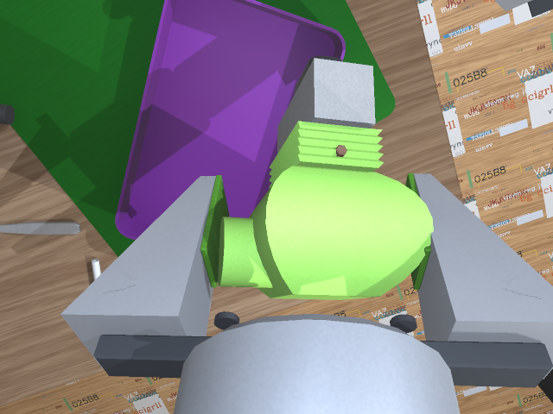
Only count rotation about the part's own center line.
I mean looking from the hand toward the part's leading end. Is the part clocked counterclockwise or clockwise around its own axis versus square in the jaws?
Clockwise
